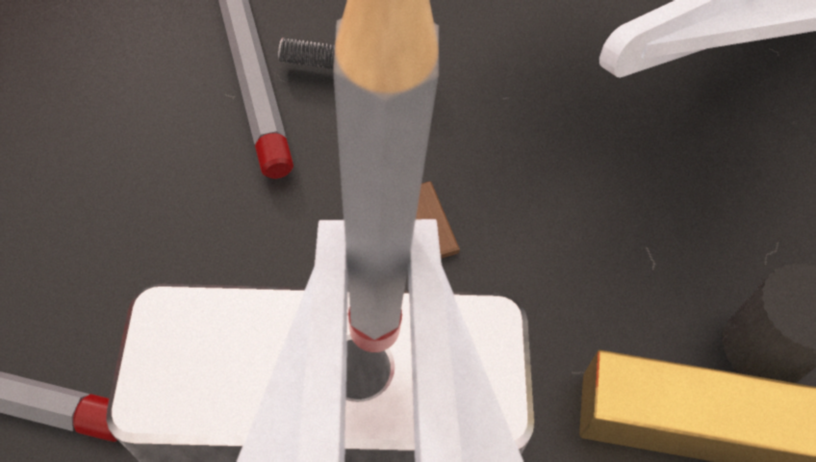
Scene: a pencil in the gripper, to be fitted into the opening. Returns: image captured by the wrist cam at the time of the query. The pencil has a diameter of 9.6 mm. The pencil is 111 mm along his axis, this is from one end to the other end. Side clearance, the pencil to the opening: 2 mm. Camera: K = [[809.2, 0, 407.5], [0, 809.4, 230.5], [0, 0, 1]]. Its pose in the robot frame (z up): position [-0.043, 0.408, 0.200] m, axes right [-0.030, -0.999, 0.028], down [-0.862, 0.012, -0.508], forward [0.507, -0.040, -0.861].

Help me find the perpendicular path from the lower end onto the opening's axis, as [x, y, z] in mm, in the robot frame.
[0.3, 3.5, 0.0]
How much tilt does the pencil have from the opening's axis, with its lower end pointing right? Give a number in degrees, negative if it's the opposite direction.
-1
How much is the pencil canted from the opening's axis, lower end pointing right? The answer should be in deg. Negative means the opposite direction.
-1
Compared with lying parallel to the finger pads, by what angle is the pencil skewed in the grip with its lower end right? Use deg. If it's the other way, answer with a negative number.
-1
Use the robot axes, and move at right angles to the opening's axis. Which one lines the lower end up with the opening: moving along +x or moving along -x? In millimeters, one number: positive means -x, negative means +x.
-0.3
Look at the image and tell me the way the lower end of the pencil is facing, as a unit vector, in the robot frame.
[0.17, 0.02, -0.99]
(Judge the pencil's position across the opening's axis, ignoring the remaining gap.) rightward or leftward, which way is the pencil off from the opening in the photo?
rightward
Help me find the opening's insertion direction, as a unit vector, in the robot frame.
[0.00, 0.00, -1.00]
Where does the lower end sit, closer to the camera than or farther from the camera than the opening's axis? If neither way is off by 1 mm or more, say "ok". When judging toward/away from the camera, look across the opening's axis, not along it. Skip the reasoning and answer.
ok
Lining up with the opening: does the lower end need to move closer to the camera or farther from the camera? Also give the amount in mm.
Farther, 0.4 mm
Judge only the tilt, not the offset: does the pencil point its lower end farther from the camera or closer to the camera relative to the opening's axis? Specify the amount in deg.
Farther, 10°
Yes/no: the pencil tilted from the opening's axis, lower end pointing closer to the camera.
No
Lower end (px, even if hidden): (374, 328)
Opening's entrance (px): (358, 366)
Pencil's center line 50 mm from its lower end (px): (378, 234)
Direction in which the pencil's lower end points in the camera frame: [-0.05, 0.36, 0.93]
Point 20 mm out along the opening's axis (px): (355, 327)
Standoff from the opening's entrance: 20.4 mm
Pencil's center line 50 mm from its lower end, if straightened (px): (371, 177)
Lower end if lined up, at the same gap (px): (355, 327)
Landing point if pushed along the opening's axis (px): (375, 367)
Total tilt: 10°
